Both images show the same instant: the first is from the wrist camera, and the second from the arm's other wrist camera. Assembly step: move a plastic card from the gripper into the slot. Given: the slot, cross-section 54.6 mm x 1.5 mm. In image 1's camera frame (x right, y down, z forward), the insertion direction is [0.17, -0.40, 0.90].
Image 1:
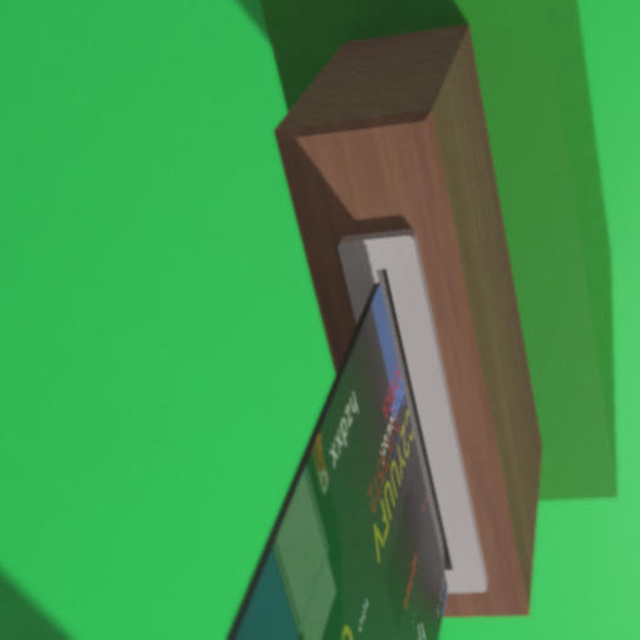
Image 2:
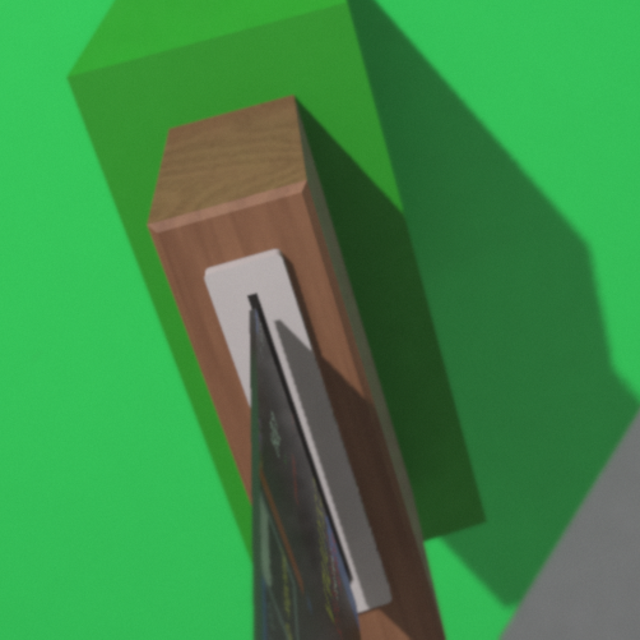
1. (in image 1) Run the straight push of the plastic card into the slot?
Yes. It's lined up and straight, so guide it straight in.
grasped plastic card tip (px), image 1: (413, 443)
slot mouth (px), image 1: (417, 429)
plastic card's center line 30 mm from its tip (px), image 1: (373, 592)
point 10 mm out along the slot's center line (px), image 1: (406, 471)
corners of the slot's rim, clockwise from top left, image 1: (377, 275), (387, 274), (452, 565), (443, 566)
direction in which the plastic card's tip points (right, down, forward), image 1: [0.17, -0.39, 0.91]
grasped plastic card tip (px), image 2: (306, 465)
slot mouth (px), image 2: (305, 451)
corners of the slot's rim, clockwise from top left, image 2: (248, 300), (258, 297), (355, 583), (346, 586)
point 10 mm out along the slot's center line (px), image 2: (308, 491)
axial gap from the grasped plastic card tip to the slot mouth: 3.6 mm
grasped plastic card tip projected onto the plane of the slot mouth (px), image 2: (305, 451)
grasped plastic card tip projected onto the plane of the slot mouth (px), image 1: (417, 429)
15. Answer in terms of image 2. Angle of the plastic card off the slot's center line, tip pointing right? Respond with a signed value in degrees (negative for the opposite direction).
0
